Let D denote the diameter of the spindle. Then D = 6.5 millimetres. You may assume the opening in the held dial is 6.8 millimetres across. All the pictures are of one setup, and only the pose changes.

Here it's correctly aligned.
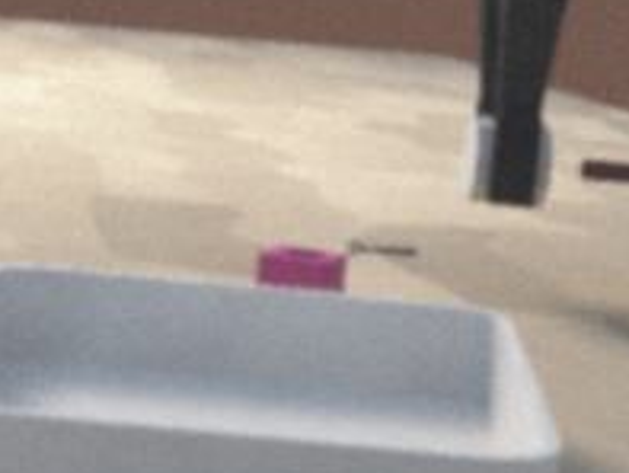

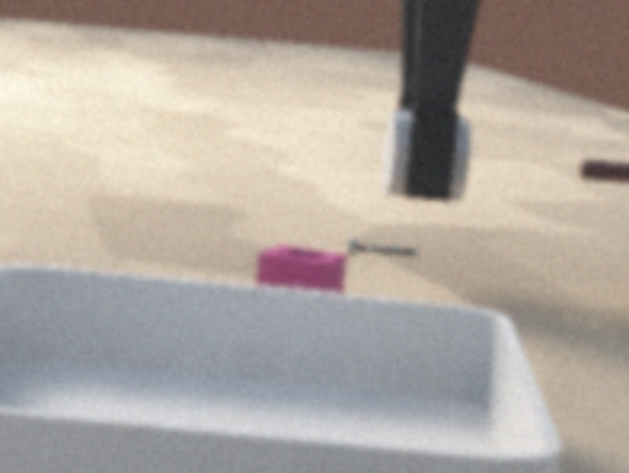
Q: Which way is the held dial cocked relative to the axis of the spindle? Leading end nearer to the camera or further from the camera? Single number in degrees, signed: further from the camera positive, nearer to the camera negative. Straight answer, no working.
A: 0

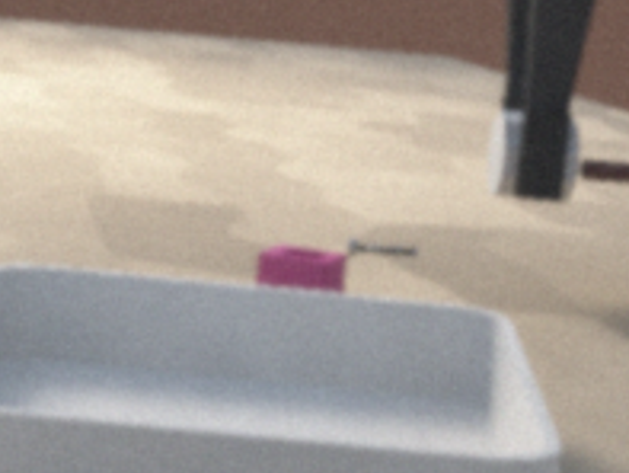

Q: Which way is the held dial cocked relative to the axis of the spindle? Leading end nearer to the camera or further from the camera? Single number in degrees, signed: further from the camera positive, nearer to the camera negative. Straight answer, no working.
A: 1

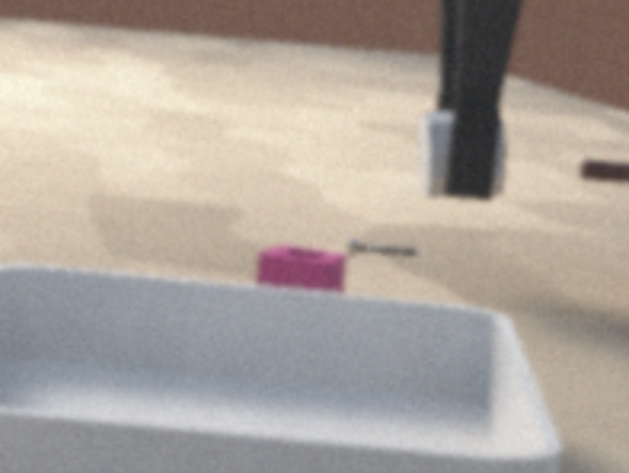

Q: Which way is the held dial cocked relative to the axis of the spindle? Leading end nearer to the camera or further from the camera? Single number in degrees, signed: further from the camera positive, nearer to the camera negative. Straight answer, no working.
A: 0

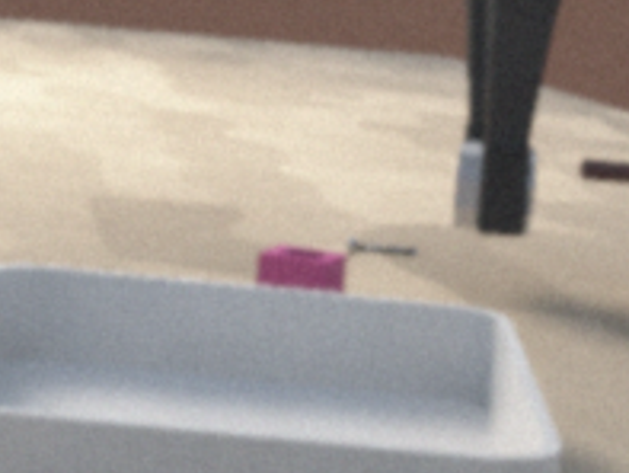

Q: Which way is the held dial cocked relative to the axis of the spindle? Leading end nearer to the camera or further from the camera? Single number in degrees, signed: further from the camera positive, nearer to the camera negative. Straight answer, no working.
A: -14

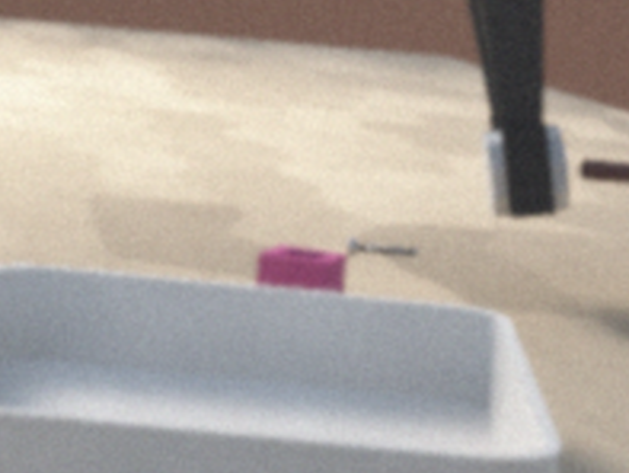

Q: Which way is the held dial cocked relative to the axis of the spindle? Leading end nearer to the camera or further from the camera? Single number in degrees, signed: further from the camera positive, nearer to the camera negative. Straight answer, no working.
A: -5

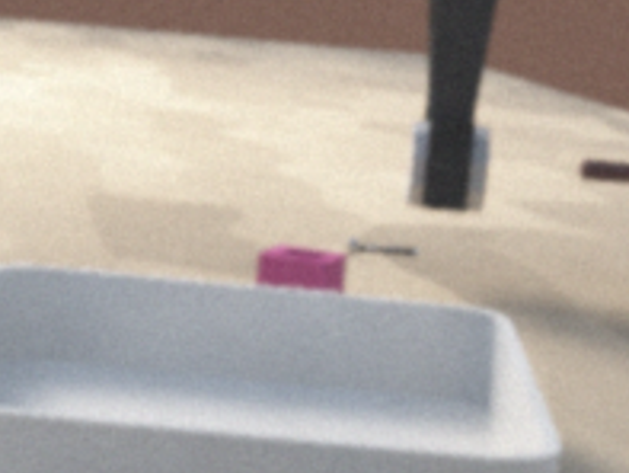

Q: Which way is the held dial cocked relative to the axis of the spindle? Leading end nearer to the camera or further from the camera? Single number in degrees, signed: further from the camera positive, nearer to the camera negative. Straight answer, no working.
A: -5

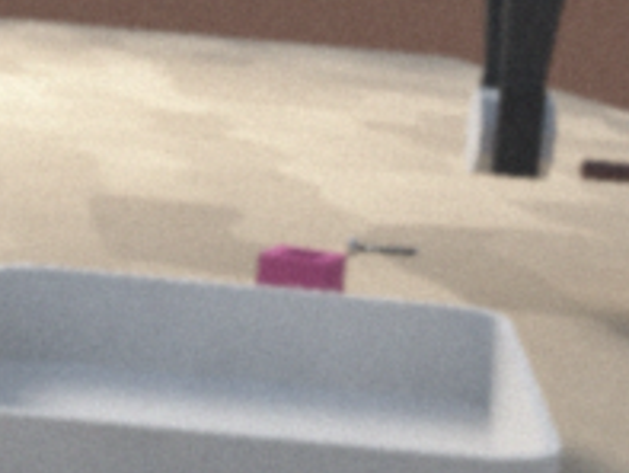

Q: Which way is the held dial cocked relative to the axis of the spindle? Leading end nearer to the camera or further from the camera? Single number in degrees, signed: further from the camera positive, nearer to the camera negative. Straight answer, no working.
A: 0
